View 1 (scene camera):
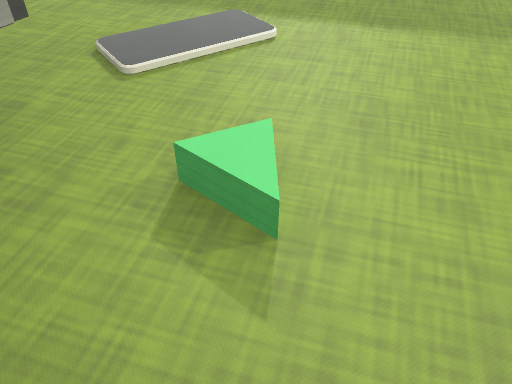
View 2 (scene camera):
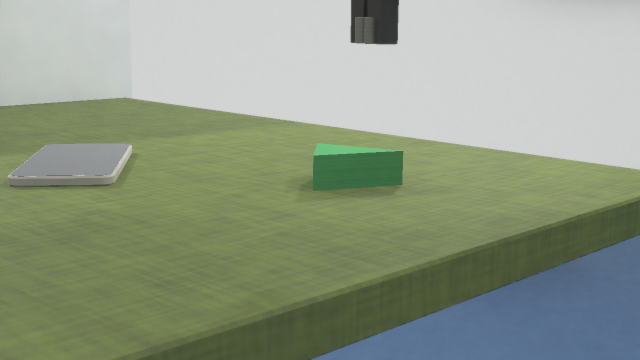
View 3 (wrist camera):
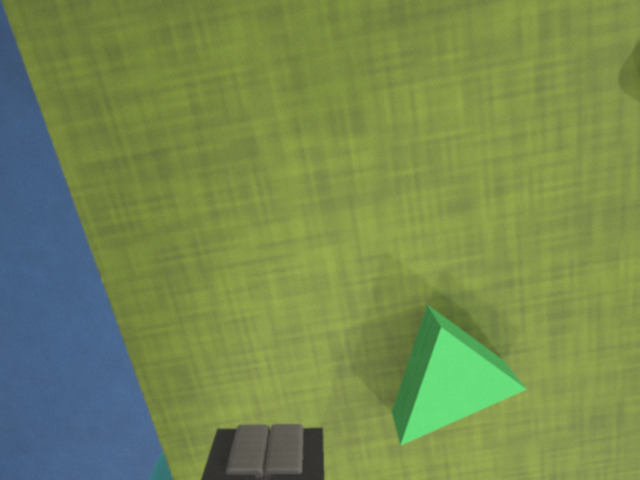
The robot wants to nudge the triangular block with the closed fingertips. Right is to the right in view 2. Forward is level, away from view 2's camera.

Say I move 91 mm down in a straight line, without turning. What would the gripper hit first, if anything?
Nothing
